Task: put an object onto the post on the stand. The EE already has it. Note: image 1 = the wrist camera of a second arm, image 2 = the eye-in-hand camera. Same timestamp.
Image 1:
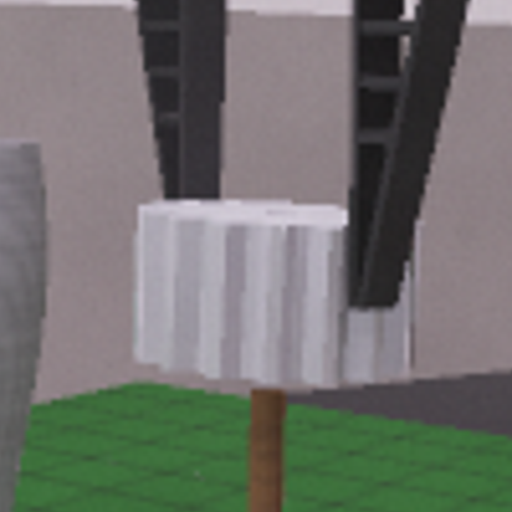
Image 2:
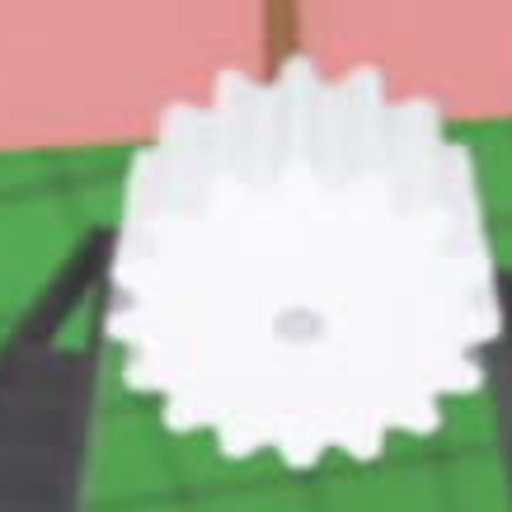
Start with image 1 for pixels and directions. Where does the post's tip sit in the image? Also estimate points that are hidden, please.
(268, 391)
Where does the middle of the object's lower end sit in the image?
(272, 359)
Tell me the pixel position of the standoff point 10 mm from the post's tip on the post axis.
(270, 325)
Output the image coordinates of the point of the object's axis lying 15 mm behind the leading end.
(277, 261)
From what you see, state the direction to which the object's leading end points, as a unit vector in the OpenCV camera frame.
[-0.06, 0.99, 0.13]
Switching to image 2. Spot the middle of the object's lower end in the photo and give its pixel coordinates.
(298, 211)
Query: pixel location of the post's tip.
(283, 175)
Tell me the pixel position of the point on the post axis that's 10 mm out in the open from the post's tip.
(283, 220)
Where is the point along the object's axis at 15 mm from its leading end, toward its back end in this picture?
(299, 286)
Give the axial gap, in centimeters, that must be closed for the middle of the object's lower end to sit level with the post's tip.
0.44 cm
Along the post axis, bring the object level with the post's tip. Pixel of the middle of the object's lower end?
(297, 192)
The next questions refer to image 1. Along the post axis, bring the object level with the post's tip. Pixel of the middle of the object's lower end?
(271, 388)
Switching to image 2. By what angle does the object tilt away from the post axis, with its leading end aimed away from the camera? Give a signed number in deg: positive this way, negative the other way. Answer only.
-1
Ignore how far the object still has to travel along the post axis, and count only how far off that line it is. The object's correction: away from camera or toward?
Toward the camera.
